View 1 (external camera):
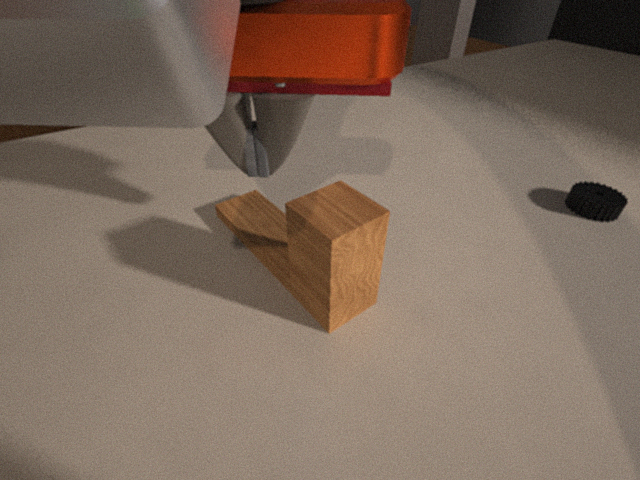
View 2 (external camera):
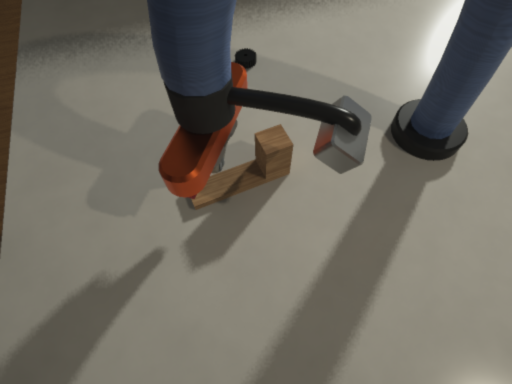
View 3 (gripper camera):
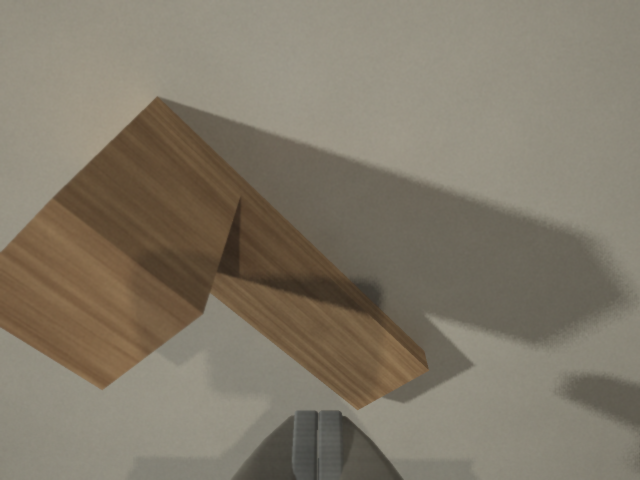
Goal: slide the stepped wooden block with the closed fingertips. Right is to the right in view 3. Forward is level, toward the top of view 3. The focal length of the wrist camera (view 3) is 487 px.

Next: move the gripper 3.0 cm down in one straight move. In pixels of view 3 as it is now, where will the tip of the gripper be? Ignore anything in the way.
(318, 344)

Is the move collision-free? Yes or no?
Yes

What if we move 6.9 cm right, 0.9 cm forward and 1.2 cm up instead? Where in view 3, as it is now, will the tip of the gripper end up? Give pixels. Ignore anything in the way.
(611, 444)
